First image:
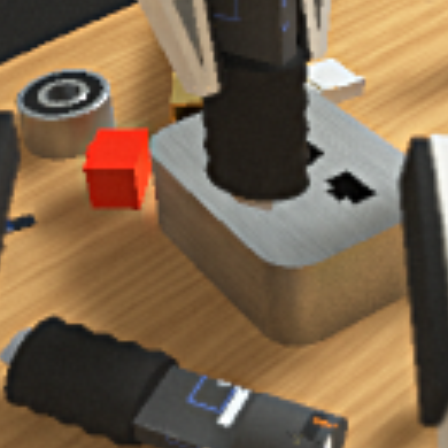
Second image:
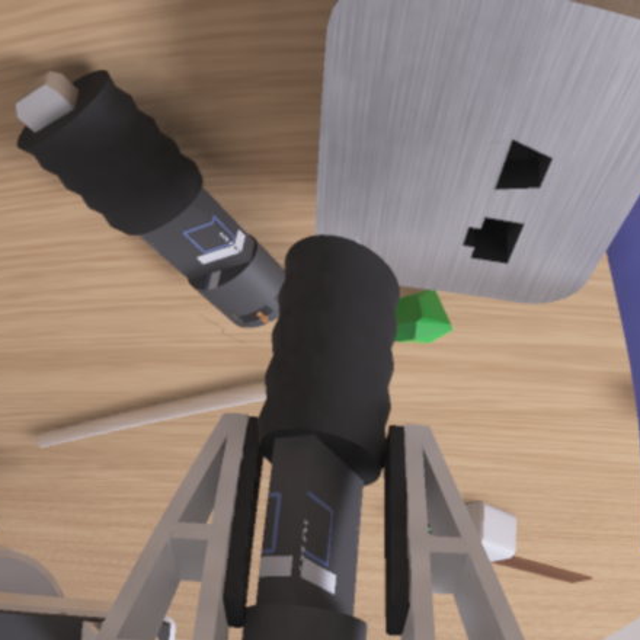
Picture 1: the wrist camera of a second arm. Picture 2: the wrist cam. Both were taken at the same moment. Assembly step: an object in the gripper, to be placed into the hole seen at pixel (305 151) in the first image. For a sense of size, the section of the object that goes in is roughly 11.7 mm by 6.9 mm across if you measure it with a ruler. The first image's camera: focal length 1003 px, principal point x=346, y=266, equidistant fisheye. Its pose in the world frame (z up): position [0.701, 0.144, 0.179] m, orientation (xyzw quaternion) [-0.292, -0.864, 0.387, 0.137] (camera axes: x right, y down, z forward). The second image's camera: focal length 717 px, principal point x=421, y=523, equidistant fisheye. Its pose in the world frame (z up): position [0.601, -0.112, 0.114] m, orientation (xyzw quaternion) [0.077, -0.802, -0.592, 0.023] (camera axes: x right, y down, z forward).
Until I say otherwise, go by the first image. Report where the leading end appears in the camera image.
x=258, y=201
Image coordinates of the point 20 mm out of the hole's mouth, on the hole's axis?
x=304, y=86
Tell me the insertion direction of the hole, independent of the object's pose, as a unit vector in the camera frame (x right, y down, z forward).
[-0.01, 0.75, 0.66]
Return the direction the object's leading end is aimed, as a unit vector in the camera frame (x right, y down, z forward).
[-0.01, 0.75, 0.66]
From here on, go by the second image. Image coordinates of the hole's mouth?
x=524, y=169
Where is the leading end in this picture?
x=347, y=248
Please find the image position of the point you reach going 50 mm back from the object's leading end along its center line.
x=315, y=525
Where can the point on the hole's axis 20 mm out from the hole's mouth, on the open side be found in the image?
x=528, y=263
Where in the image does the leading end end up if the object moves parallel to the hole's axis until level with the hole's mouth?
x=352, y=217
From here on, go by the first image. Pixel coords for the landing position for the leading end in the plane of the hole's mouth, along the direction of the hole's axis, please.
x=259, y=225
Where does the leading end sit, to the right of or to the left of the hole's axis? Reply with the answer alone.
Left
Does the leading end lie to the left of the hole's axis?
Yes
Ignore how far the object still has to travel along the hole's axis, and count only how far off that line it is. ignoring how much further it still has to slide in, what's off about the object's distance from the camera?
it's too close
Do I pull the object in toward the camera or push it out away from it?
Push it out away from the camera, 30 mm.
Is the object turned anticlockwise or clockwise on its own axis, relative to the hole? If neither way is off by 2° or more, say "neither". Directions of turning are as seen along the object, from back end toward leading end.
Anticlockwise
